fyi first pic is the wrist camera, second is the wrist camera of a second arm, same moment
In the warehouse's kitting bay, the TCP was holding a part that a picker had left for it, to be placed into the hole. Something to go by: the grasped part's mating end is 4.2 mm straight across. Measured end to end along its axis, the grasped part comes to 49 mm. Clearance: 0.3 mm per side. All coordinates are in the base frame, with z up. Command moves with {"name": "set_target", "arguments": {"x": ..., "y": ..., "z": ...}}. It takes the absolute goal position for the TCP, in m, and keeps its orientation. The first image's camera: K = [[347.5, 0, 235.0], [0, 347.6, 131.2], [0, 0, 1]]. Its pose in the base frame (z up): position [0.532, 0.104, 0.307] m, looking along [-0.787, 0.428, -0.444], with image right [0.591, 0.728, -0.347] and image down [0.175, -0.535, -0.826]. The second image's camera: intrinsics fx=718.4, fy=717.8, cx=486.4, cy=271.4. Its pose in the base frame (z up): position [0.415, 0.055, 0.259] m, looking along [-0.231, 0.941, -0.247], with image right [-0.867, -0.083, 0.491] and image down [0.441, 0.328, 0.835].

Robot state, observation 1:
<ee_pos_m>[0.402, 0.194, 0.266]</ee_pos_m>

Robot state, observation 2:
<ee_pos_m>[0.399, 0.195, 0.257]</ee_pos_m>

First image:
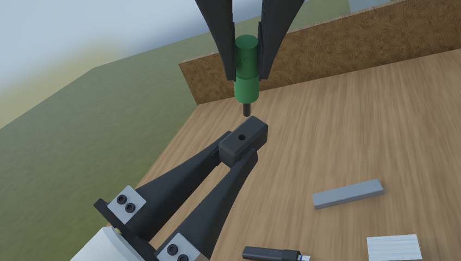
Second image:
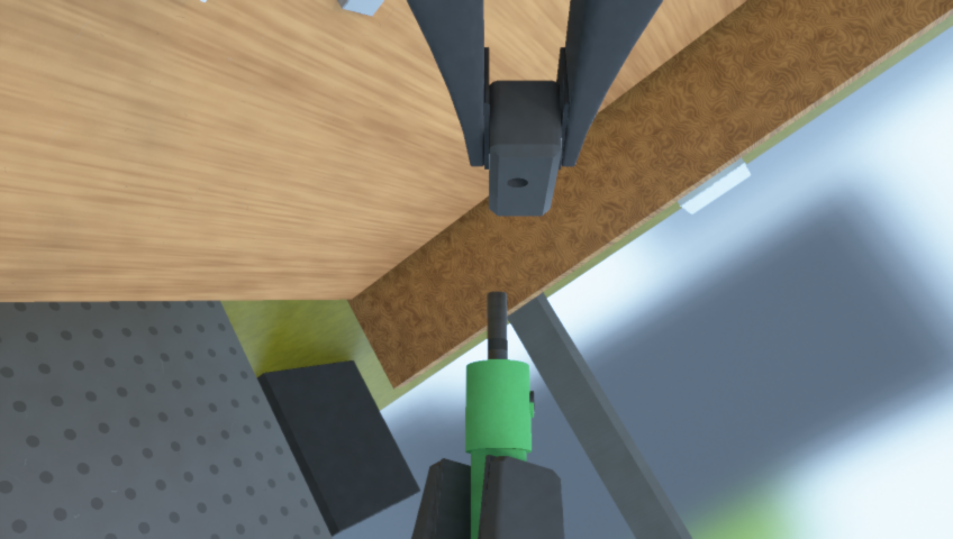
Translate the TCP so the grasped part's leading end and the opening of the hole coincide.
{"name": "set_target", "arguments": {"x": 0.382, "y": 0.196, "z": 0.237}}
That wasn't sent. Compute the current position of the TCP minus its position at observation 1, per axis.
[-0.003, 0.001, -0.009]
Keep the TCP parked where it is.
{"name": "set_target", "arguments": {"x": 0.399, "y": 0.195, "z": 0.257}}
